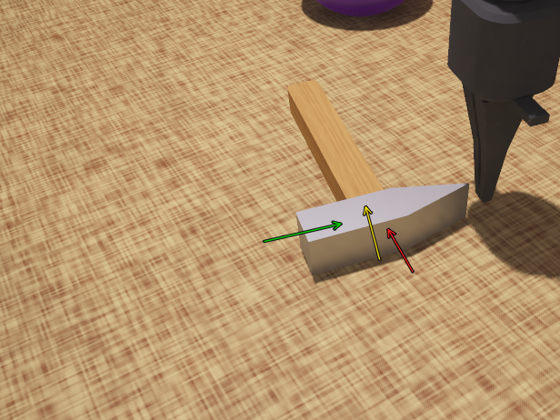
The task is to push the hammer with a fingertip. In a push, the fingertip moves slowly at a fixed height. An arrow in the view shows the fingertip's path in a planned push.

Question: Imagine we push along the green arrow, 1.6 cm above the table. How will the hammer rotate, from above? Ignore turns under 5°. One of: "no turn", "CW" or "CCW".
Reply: no turn
